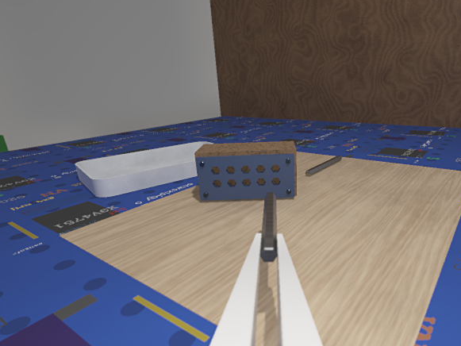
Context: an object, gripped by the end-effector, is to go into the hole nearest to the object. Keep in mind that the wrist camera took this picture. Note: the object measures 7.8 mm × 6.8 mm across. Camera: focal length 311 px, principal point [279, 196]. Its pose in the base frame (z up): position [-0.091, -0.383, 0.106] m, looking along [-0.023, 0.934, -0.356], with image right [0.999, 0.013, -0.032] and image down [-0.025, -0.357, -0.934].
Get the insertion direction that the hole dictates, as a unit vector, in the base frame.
[-0.03, 1.00, 0.00]
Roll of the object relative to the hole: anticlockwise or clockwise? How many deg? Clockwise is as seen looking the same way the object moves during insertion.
Unclear from this view: probably between 26° clockwise and 2° anticlockwise. I'd look again from closer, or from another side.
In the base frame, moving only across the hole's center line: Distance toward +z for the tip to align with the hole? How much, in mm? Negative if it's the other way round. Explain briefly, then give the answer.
Move to the right ≈ 4.0 mm, along [1.00, 0.03, -0.03]
Move further from the camera ≈ -0.4 mm, along [-0.03, 0.00, -1.00]
z: 4.0 × -0.03 + -0.4 × -1.0 = 0.3 mm
So: 0.3
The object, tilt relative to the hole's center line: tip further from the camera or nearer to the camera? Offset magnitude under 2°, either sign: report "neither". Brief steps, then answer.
If it were straight, the object would be seen about 21° from end-on
It's seen about 17° from end-on
Its tail end leans 21 - 17 = 4° nearer to the camera, so its tip points further from the camera
So: Further
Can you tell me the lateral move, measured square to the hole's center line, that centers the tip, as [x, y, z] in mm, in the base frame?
[4.0, 0.1, 0.3]
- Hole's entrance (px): [275, 168]
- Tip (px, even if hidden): [270, 197]
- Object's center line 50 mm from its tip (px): [269, 225]
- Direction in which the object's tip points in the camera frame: [-0.02, -0.30, 0.95]
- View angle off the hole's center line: 16°
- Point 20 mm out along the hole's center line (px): [275, 175]
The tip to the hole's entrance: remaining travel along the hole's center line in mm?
Can't tell exactly at this size: about 62 to 91 mm. A closer look would help.
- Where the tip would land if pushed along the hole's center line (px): [271, 169]
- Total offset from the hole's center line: 4.0 mm
